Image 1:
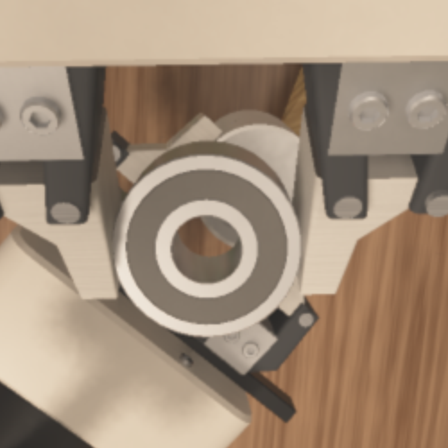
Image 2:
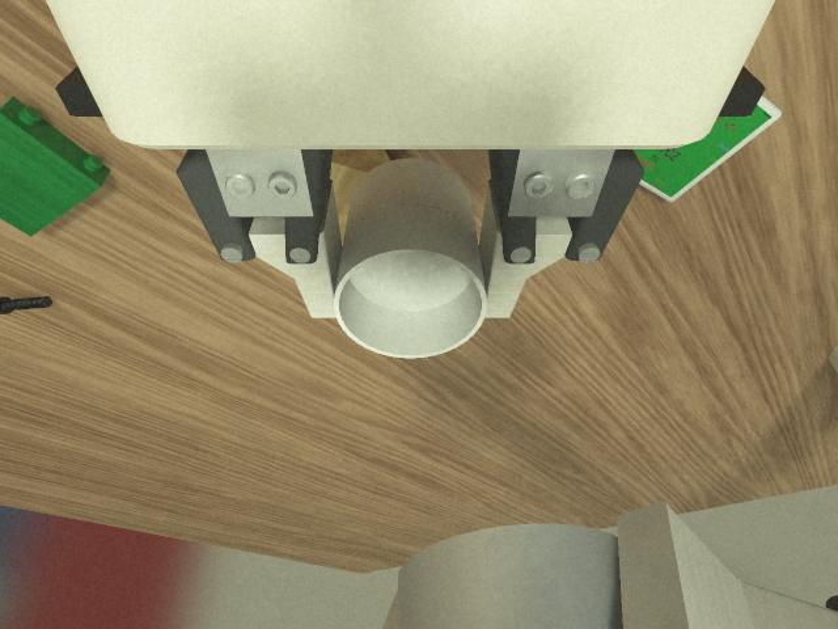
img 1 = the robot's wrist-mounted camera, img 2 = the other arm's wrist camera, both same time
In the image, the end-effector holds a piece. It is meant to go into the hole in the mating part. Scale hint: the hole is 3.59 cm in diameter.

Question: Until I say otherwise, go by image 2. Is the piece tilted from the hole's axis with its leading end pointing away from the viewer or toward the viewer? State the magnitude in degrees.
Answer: 1° away

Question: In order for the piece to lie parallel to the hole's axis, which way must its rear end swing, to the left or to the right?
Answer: left

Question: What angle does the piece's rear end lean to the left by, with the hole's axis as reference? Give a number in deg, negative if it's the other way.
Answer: -2

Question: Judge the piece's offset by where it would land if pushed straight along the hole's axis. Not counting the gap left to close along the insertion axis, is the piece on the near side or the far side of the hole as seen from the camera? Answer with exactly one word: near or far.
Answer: near

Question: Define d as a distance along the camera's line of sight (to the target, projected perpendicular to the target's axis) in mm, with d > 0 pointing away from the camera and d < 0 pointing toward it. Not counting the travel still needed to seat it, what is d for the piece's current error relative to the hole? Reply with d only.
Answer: -5

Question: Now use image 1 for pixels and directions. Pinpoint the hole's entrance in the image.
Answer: x=258, y=190

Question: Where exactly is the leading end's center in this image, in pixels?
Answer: x=209, y=226

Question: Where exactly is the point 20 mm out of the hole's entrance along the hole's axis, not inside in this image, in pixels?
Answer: x=264, y=205

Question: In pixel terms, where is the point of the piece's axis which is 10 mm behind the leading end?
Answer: x=207, y=239

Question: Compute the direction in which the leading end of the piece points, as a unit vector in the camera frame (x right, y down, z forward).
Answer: [0.01, -0.35, 0.94]

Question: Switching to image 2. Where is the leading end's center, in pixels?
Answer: x=513, y=573

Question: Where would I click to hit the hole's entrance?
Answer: x=410, y=309

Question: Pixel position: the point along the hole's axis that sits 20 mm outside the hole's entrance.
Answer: x=410, y=373

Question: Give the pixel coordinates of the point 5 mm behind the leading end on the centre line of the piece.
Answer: x=519, y=610

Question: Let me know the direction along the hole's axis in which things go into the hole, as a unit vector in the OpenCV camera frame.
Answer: [0.00, -0.70, 0.71]

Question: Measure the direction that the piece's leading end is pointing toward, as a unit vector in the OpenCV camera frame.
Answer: [-0.03, -0.68, 0.73]

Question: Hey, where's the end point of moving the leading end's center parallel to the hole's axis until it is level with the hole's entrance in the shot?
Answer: x=475, y=291

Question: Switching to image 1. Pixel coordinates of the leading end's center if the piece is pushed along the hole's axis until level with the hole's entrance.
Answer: x=205, y=170

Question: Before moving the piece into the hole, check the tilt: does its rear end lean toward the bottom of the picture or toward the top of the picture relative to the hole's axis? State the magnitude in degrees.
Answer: 0°
